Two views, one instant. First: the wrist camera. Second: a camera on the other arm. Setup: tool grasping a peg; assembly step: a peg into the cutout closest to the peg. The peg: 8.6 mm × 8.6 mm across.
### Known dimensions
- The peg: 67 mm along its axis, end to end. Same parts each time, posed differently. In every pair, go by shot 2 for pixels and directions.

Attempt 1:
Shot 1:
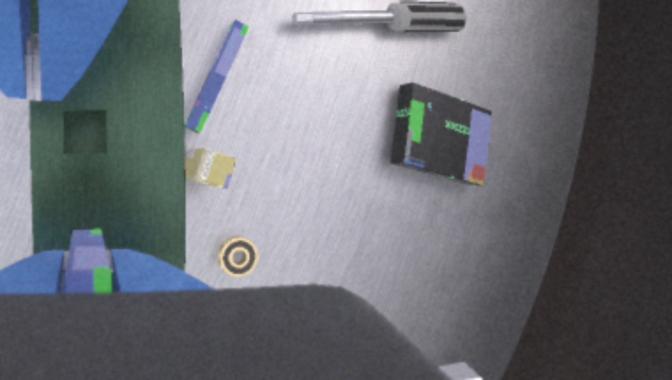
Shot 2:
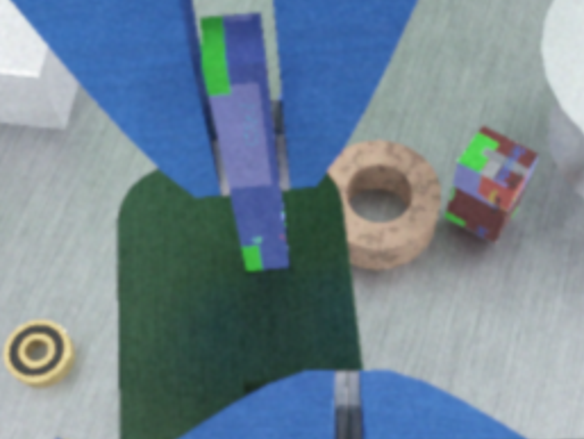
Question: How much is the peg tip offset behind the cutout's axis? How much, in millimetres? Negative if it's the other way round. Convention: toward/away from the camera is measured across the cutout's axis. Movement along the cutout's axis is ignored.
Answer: 0
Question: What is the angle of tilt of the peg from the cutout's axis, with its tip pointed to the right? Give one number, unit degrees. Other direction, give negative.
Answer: 0
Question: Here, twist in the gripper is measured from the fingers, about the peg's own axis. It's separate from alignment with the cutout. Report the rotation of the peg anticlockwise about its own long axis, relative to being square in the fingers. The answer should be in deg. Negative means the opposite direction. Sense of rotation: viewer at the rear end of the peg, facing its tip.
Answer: 0
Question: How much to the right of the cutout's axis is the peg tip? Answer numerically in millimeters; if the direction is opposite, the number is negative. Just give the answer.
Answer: 0
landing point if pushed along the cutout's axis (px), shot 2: (266, 250)
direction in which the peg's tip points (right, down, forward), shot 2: [0.01, 0.38, 0.93]
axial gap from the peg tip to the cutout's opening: 0 mm

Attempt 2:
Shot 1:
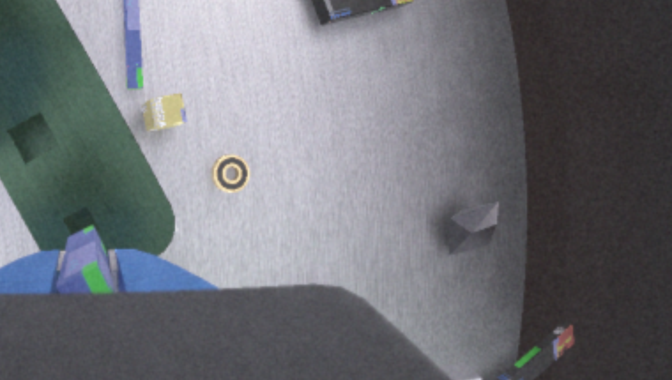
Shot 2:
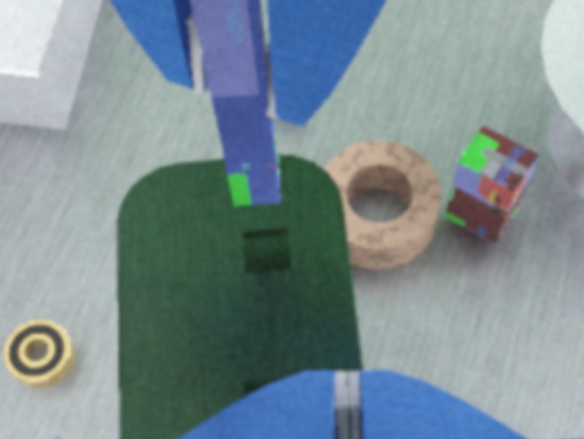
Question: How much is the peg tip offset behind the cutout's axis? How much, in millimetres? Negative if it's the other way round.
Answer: 4
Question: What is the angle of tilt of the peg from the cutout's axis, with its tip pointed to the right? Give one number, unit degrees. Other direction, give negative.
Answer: 0
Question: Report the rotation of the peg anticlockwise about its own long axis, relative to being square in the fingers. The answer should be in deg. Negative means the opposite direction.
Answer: 26
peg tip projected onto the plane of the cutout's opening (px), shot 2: (264, 233)
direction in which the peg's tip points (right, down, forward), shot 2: [0.01, 0.38, 0.93]
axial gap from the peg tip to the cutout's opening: 21 mm

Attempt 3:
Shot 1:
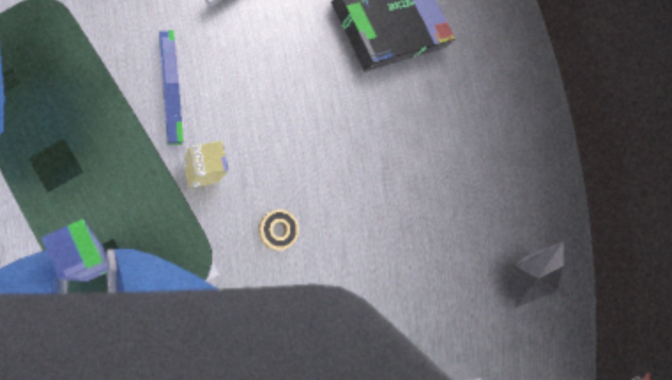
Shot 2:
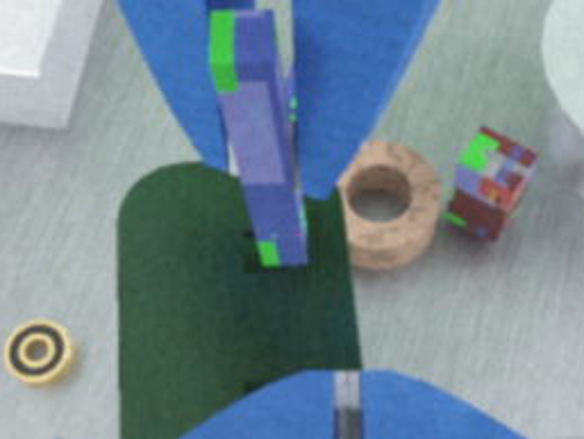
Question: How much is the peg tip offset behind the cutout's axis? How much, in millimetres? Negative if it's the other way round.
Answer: -1
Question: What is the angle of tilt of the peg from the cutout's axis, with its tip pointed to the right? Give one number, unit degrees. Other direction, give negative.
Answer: 2
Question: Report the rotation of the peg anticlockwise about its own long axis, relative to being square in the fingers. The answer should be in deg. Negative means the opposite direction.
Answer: 23
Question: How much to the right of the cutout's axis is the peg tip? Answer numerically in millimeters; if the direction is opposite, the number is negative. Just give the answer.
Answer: 4
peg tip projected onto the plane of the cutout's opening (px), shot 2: (285, 251)
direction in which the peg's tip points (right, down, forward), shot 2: [0.05, 0.36, 0.93]
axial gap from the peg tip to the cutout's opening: 3 mm
